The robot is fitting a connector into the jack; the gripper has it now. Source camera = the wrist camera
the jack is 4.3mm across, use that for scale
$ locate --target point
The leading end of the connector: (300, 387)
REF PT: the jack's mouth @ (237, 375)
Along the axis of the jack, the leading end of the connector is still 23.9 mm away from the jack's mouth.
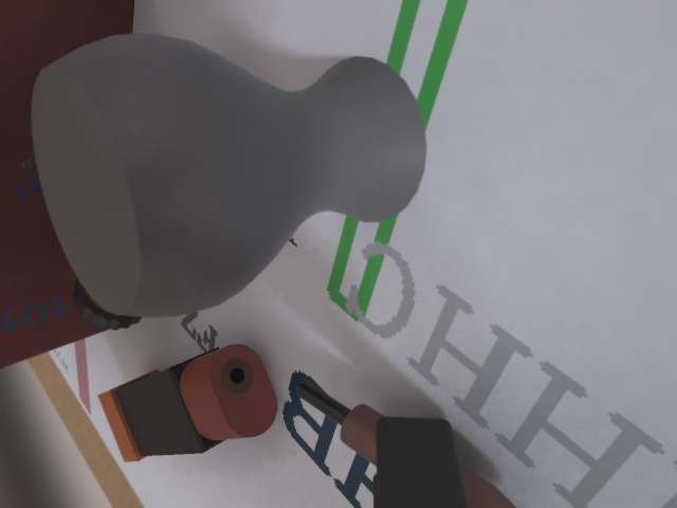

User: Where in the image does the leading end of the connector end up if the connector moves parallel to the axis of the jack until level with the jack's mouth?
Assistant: (255, 397)
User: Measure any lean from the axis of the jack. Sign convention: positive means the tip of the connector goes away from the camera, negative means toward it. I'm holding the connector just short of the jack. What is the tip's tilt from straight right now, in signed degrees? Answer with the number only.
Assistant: -9
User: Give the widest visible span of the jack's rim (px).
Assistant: 16
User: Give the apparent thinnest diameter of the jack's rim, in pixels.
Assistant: 14
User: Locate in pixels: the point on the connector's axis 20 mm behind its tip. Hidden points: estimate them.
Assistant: (361, 428)
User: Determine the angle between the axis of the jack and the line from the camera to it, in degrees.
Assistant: 26
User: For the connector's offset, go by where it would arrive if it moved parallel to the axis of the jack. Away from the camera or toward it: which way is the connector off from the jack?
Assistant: away
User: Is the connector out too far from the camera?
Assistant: Yes
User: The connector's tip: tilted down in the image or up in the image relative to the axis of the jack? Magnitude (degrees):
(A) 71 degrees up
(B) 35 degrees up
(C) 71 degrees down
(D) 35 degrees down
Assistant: B
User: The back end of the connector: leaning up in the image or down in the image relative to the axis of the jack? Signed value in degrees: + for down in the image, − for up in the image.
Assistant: 35
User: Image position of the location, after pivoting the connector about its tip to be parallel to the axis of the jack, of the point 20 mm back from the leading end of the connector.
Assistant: (349, 376)
